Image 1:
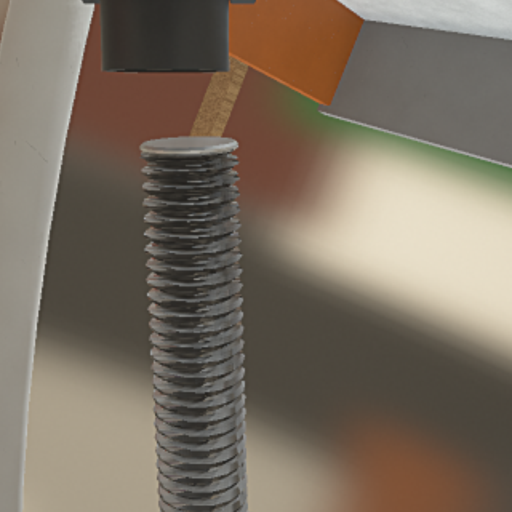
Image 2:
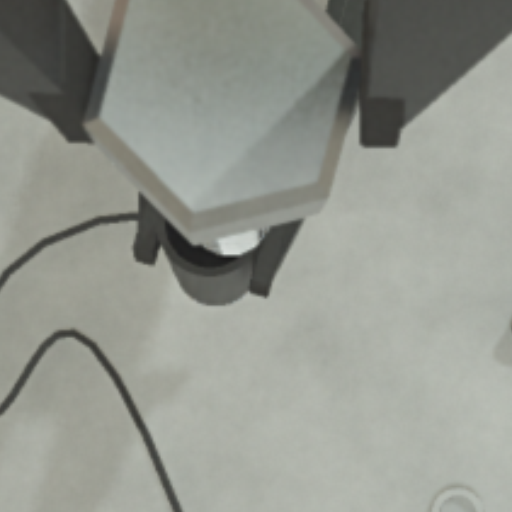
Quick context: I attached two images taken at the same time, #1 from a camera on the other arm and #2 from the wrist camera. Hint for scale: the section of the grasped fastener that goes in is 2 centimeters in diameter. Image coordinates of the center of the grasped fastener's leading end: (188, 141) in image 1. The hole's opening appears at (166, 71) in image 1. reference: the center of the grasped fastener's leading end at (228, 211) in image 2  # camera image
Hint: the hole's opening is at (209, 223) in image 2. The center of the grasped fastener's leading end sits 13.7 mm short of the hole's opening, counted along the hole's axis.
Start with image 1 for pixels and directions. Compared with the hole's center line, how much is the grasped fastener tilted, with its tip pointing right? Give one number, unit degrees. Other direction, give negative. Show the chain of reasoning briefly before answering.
Tip at (188, 141)
50 mm back along its center line: (198, 376)
If it were straight, that would be at (191, 381)
The difference has a component of 6.8 px right
At about 4.76 px/mm, that's 6.8 / 4.76 = 1.4 mm
Its back end leans asin(1.4 / 50) = 2° that way, so its tip points left
Answer: -2

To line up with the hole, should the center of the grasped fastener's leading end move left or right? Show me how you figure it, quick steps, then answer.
Tip at (188, 141), hole at (166, 71)
Gap along the axis ≈ 13.7 mm
Pushed straight in, it lands at (188, 71)
Its miss has a component of 22.0 px right
Scale that way ≈ 5.15 px/mm
Offset = 22.0 / 5.15 = 4.3 mm
Answer: Left

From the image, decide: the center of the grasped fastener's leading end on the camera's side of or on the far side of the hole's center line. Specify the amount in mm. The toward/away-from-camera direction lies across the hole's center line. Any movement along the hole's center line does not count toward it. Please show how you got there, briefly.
Tip at (188, 141), hole at (166, 71)
Gap along the axis ≈ 13.7 mm
Pushed straight in, it lands at (188, 71)
Its miss has a component of 0.3 px towards the camera
Scale that way ≈ 0.16 px/mm
Offset = 0.3 / 0.16 = 1.9 mm
Answer: Camera's side, 1.9 mm

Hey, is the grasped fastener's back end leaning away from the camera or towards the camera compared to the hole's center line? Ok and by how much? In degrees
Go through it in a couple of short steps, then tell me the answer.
If it were straight, the grasped fastener would be seen about 94° from end-on
It's seen about 97° from end-on
Its back end leans 97 - 94 = 3° away from the camera, so its tip points towards the camera
Answer: Away, 3°
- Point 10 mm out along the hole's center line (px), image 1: (167, 122)
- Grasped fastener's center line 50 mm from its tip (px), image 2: (227, 171)
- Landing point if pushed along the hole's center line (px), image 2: (229, 222)
